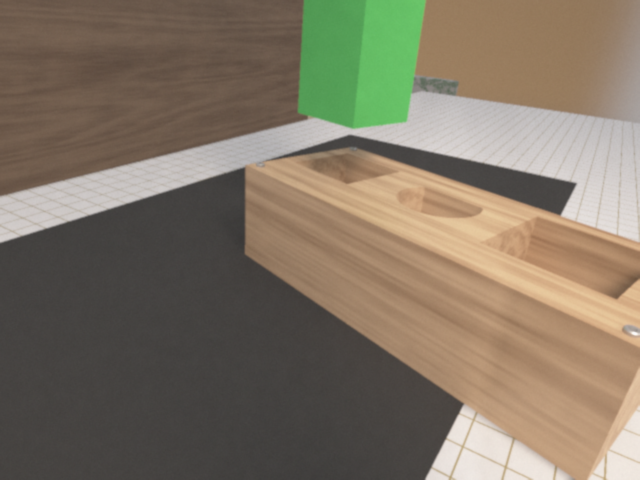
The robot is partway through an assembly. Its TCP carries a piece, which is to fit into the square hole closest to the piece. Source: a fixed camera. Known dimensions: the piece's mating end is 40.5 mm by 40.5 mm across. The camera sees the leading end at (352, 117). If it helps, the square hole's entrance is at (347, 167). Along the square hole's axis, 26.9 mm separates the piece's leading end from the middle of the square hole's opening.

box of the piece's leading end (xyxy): [297, 107, 407, 129]
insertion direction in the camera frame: [-0.07, 0.90, 0.43]
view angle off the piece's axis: 79°
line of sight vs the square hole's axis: 74°
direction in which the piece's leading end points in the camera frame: [-0.07, 0.90, 0.43]
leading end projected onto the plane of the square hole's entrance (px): (347, 167)
